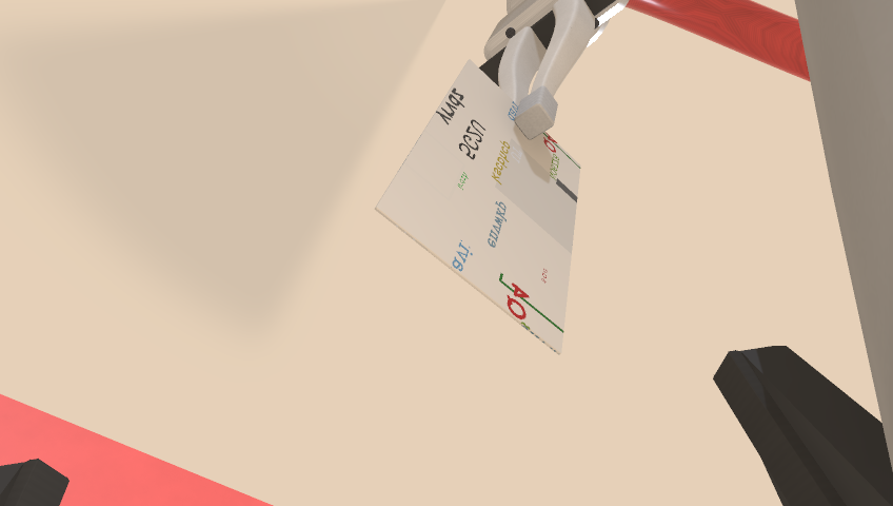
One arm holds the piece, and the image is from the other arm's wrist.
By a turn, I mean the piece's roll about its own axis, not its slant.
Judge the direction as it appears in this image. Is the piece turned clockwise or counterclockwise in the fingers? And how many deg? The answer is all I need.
9 deg counterclockwise
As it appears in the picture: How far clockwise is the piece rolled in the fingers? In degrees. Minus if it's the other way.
-9
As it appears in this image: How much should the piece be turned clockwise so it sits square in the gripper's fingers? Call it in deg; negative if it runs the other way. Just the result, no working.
9
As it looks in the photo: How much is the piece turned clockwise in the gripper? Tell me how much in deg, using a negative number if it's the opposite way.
-9
